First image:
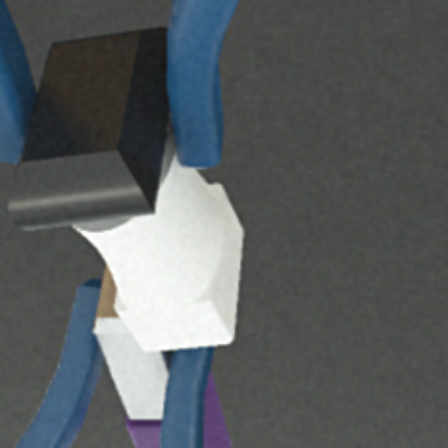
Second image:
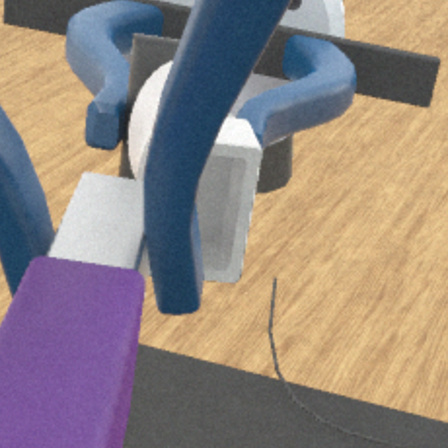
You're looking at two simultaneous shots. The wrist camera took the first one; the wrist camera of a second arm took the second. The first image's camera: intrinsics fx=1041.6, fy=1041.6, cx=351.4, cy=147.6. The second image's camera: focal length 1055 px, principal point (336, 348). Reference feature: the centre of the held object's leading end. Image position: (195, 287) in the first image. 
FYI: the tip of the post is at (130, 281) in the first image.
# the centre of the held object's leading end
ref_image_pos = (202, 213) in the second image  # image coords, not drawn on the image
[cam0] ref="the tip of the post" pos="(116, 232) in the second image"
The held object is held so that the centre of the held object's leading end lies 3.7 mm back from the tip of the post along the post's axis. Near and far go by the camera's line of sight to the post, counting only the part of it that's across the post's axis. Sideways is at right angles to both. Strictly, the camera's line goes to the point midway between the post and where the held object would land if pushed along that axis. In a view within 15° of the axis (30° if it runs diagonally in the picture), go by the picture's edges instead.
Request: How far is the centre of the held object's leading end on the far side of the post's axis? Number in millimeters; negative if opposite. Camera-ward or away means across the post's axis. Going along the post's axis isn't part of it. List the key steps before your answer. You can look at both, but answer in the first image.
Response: The first image: leading end at (195, 287), post at (130, 281)
The second image: leading end at (202, 213), post at (116, 232)
Let g be the gap along the axis, d the offset away from the first image's camera, and s the offset to the right in the first image
s ≈ 10.6 mm
In the first image it looks -5.0 mm out along the axis: 0.59 g + 0.8 d - 0.04 s = -5.0
In the second image it looks 7.3 mm out along the axis: 0.39 g - 0.91 d - 0.17 s = 7.3
Solving: g = 3.7 mm, d = -8.4 mm
Final answer: -8.4

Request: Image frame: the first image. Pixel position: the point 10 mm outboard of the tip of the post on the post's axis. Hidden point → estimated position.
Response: (119, 249)

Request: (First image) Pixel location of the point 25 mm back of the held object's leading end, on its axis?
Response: (147, 205)

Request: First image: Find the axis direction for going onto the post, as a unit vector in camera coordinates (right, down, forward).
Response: [0.04, 0.66, 0.75]

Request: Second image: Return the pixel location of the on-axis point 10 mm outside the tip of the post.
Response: (123, 210)

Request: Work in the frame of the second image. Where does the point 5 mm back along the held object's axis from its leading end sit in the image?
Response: (198, 201)

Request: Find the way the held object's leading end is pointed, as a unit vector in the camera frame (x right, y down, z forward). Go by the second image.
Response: [0.22, 0.50, -0.84]

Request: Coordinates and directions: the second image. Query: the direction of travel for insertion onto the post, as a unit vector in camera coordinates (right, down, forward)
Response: [0.07, 0.47, -0.88]

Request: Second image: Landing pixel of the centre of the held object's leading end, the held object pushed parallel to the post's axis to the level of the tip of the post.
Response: (200, 221)

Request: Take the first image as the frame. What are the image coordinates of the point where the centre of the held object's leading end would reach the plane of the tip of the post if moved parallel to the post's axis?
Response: (198, 299)
